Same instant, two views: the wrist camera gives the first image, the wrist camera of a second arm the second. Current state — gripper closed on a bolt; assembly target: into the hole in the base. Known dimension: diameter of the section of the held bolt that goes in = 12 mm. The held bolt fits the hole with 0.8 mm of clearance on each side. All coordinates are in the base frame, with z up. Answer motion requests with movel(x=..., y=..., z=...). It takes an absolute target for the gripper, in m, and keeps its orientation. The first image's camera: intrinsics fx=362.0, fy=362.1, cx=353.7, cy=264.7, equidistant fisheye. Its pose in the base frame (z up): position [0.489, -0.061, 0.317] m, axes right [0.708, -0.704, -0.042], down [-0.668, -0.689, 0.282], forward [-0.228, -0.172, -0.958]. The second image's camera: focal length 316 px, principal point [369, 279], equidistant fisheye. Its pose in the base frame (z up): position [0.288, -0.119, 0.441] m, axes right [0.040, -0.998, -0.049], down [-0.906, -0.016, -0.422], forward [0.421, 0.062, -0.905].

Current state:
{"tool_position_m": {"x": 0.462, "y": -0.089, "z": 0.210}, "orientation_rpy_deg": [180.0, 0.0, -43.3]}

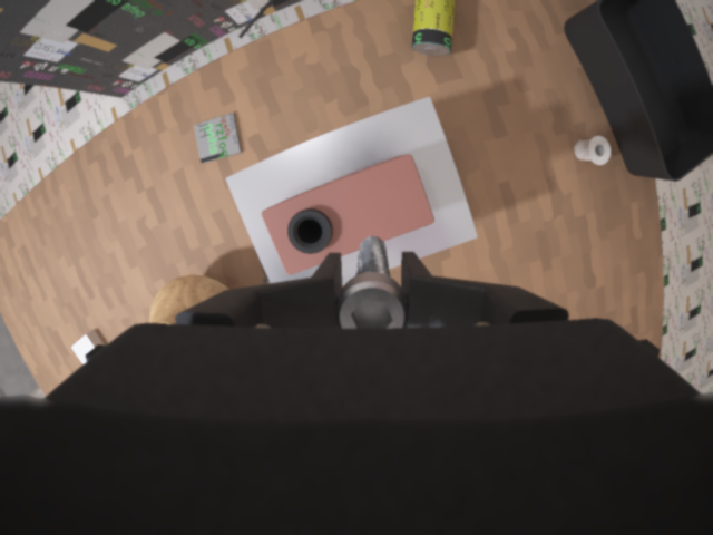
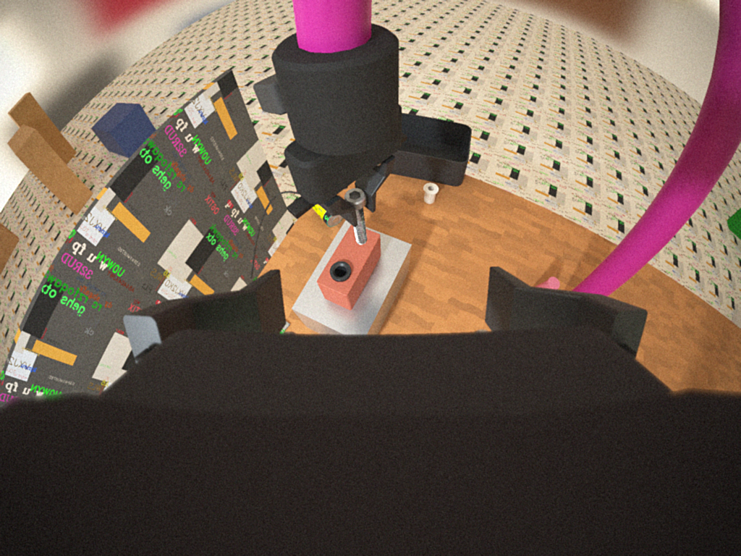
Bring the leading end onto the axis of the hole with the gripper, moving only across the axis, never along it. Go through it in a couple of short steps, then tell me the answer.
Now at {"x": 0.462, "y": -0.089, "z": 0.210}
Move by {"x": -0.022, "y": 0.024, "z": 0.000}
x: 0.462 - 0.022 = 0.440
y: -0.089 + 0.024 = -0.065
z: 0.210 + 0.000 = 0.210
=> movel(x=0.440, y=-0.065, z=0.210)
